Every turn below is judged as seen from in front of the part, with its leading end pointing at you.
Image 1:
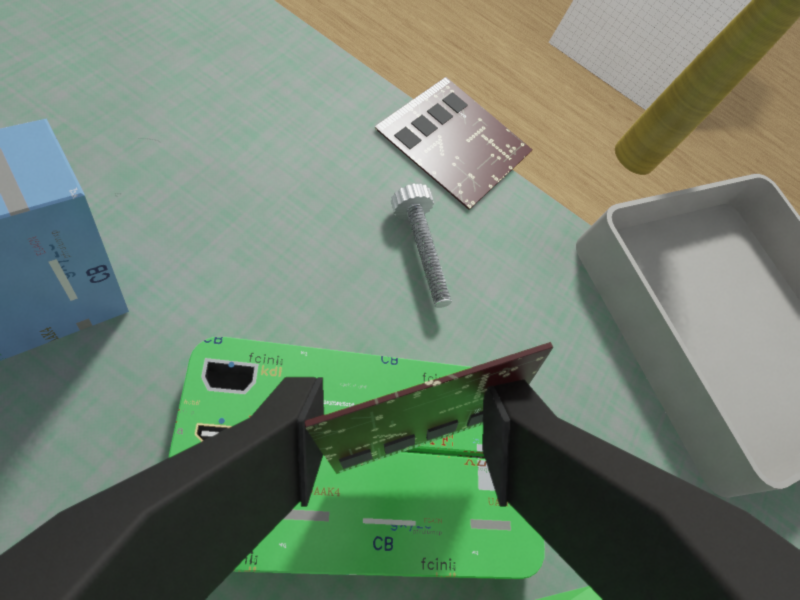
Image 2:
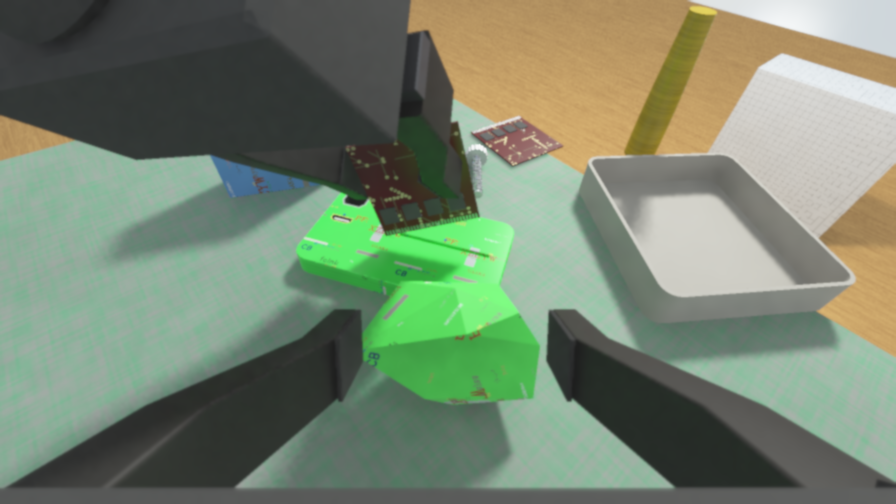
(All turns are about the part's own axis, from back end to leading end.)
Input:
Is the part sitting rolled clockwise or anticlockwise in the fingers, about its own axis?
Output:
Clockwise
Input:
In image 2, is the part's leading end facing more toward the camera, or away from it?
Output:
Away
